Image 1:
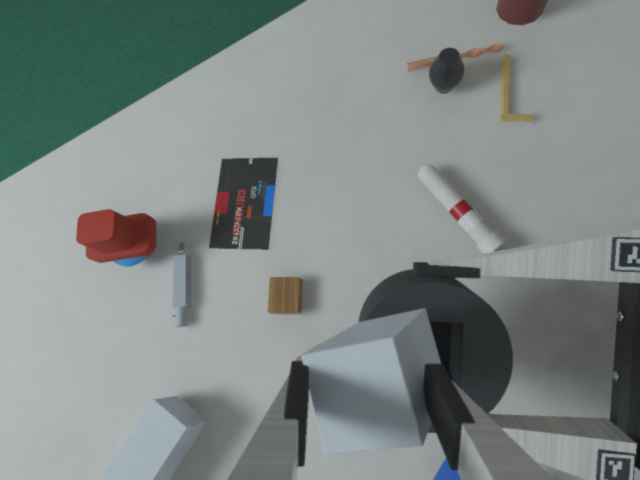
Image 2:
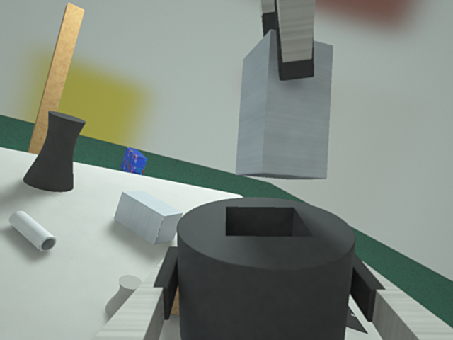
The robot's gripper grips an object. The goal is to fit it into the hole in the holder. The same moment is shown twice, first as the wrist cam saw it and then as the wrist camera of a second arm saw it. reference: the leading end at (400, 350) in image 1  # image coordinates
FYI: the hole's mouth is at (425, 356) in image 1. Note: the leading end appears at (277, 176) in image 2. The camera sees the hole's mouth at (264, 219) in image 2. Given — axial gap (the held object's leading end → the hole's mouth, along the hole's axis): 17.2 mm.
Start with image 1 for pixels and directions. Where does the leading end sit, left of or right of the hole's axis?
Left
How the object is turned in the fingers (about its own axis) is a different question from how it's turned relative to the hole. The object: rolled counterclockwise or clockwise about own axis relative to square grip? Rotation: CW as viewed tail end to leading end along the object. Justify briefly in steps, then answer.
Across its leading end, its midline runs from (390, 316) to (409, 385)
Square in the fingers, that would run from (400, 315) to (399, 385)
So it's rolled about 17° counterclockwise
=> Counterclockwise
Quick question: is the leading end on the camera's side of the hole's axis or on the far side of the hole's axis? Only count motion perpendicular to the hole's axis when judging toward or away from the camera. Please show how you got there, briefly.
Image 1: leading end at (400, 350), hole at (425, 356)
Image 2: leading end at (277, 176), hole at (264, 219)
Let g be the gap along the axis, d the offset away from image 1's camera, and s the offset to the right in image 1
s ≈ -10.6 mm
In image 1 it looks -5.7 mm out along the axis: 0.34 g + 0.94 d + 0.07 s = -5.7
In image 2 it looks 21.4 mm out along the axis: 0.93 g - 0.16 d - 0.33 s = 21.4
Solving: g = 17.3 mm, d = -11.5 mm
=> Camera's side
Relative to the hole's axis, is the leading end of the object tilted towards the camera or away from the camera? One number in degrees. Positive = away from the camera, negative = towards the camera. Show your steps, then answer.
Leading end at (400, 350)
50 mm back along its center line: (370, 384)
If it were straight, that would be at (410, 398)
The difference has a component of 20.5 px towards the camera
At about 2.86 px/mm, that's 20.5 / 2.86 = 7.2 mm
Its tail end leans asin(7.2 / 50) = 8° that way, so its leading end points away from the camera
=> 8
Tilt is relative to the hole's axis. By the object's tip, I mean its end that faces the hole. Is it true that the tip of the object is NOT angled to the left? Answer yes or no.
yes
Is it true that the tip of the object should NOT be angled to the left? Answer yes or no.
no
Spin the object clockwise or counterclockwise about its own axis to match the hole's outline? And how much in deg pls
Clockwise, 18 degrees
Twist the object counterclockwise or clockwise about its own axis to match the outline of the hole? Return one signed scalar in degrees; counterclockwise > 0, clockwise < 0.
-18
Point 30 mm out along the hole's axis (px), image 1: (434, 380)
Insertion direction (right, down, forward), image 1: [0.12, -0.06, 0.99]
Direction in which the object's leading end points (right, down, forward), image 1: [0.39, 0.01, 0.92]
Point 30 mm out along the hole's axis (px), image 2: (266, 156)
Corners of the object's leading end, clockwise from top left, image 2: (236, 175), (262, 173), (325, 179), (289, 179)
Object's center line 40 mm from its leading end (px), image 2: (282, 98)
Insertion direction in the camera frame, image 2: [-0.01, 0.98, 0.21]
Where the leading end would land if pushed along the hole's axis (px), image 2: (276, 209)
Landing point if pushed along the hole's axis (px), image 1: (397, 339)
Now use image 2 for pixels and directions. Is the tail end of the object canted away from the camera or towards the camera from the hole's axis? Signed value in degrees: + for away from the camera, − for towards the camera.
16
